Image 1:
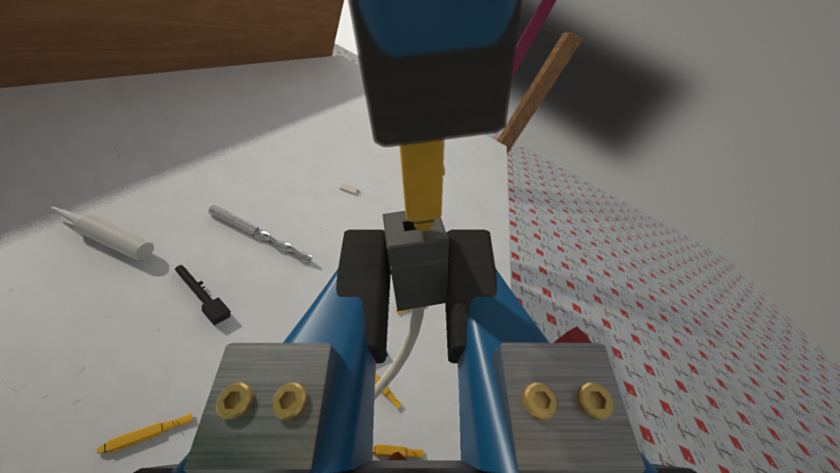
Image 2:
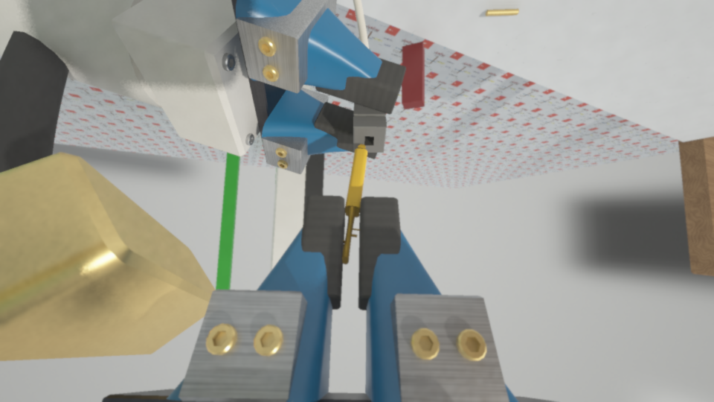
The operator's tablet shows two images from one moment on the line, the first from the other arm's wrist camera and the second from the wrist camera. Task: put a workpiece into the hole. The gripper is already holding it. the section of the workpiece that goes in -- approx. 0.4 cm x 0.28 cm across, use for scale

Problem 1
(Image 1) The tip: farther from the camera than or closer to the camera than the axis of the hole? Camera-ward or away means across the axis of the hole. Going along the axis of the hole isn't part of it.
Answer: Closer

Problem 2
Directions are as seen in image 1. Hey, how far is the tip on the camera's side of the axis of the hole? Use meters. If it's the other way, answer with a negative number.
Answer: 0.0023

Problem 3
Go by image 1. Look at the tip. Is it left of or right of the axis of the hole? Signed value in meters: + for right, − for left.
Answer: 0.0021

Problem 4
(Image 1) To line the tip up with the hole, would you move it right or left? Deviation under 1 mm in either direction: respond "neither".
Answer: Left

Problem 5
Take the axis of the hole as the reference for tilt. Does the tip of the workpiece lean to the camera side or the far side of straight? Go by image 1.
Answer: It leans to the far side, by 5.9°.

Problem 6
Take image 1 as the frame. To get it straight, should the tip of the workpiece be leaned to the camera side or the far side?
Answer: Lean it 5.9° to the camera side.

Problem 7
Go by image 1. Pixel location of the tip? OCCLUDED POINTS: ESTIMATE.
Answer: [423, 228]

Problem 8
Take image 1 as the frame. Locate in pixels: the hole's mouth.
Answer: [413, 224]

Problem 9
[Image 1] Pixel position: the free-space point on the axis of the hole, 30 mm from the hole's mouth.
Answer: [402, 74]

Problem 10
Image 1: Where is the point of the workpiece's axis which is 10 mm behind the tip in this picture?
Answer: [422, 192]

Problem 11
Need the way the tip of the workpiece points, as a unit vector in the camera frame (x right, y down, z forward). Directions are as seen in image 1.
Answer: [0.03, 0.66, 0.75]

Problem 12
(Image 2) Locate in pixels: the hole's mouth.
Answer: [369, 141]

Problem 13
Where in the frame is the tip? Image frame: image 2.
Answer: [362, 146]

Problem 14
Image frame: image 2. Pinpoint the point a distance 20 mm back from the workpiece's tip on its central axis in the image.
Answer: [355, 189]

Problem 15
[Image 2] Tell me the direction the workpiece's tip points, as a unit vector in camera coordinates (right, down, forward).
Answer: [0.12, -0.84, 0.53]

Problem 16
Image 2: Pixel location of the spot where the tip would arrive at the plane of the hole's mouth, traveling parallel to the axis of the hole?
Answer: [362, 144]

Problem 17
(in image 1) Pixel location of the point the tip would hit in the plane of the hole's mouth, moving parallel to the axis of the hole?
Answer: [423, 231]

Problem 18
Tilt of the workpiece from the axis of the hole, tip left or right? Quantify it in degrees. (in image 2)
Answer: 5.9° right
